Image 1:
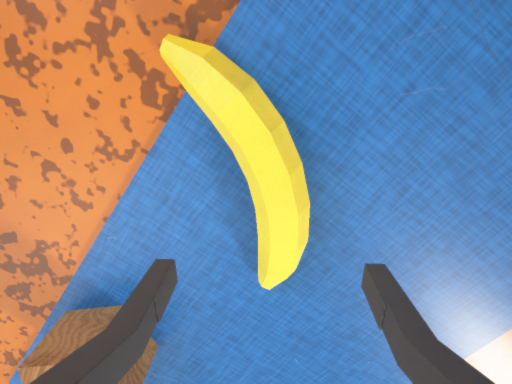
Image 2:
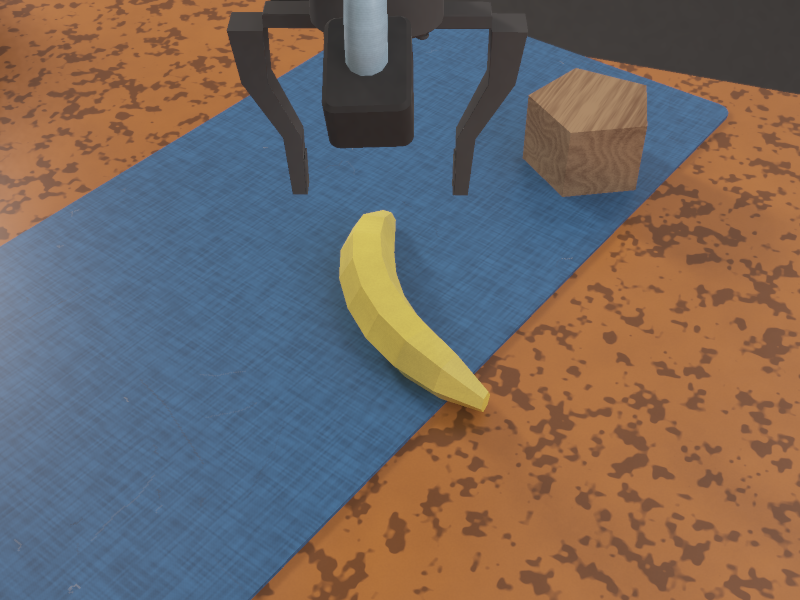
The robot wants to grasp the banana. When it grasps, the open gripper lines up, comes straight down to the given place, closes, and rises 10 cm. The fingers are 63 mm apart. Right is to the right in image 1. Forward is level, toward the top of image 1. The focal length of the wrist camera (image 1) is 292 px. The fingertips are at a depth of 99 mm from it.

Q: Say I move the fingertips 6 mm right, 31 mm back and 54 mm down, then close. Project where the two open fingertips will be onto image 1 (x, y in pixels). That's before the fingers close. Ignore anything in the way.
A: (221, 254) and (336, 257)

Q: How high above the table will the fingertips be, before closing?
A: 7 mm

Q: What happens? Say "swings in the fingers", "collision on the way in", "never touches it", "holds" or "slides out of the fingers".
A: holds

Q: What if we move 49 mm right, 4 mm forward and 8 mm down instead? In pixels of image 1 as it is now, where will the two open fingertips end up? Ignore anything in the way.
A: (318, 251) and (502, 254)

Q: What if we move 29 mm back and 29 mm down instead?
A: (201, 282) and (335, 285)
